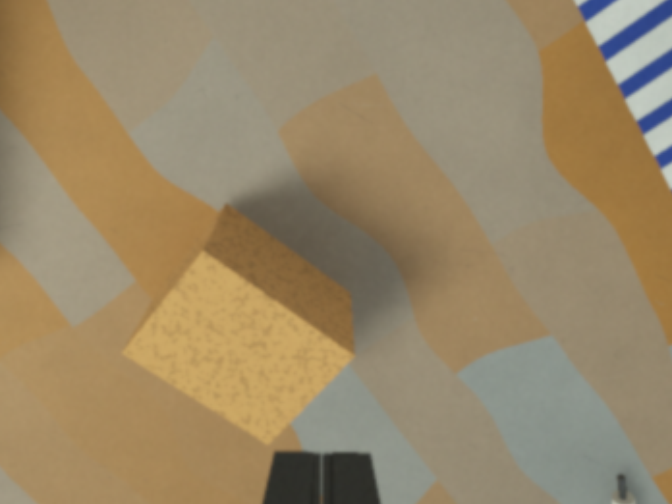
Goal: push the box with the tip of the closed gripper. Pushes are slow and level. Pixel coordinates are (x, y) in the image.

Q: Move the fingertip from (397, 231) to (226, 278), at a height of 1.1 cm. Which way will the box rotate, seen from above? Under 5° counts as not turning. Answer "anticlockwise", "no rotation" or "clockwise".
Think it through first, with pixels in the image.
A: In the image, it goes mostly left.
The center of mass is at (246, 320). Projected to the push's height, it's at (250, 305).
The push's line passes above the center of mass.
Pushing left, above the center of mass, turns it counterclockwise.
Answer: anticlockwise
